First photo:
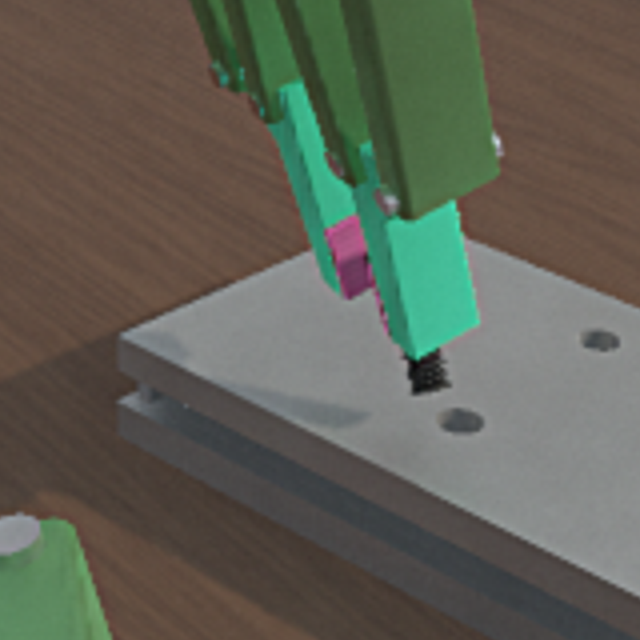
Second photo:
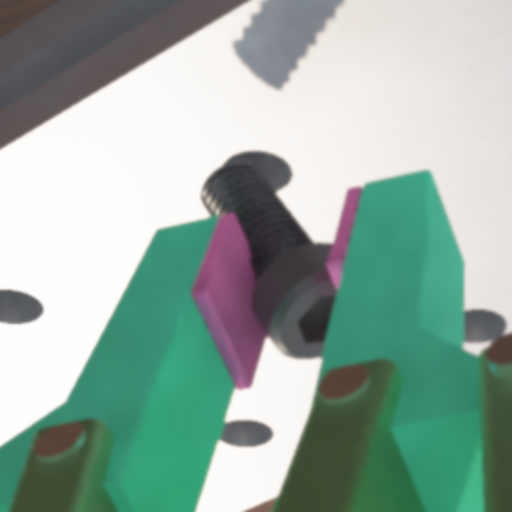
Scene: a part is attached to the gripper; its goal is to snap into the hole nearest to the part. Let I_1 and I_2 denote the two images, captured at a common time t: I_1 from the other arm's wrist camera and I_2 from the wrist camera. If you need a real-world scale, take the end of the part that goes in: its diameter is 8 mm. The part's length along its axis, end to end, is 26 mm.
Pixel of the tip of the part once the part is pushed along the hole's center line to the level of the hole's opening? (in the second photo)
(234, 138)

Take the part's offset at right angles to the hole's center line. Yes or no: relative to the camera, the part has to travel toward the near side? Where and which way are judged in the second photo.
No

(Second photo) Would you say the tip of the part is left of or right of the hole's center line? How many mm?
left, 3.0 mm

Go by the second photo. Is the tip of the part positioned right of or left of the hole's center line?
left

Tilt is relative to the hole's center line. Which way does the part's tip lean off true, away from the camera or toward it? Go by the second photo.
Away

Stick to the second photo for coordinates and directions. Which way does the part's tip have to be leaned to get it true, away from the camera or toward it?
Toward

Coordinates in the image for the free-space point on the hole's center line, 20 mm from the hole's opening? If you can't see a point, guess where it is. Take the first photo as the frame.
(471, 320)

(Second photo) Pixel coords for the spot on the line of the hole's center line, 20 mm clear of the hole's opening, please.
(247, 306)

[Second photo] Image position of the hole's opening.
(256, 172)

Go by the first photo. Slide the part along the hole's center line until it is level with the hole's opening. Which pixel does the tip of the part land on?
(426, 428)

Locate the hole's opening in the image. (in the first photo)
(460, 421)

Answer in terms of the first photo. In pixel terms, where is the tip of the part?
(430, 391)

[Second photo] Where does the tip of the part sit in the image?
(230, 186)

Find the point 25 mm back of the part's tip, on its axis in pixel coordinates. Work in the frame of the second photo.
(323, 313)

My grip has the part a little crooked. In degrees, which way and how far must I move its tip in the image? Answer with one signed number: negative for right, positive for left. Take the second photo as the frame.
-26°

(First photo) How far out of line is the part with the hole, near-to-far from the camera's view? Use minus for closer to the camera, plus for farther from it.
-3.9 mm

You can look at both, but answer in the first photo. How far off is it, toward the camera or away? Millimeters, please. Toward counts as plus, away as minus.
+3.9 mm
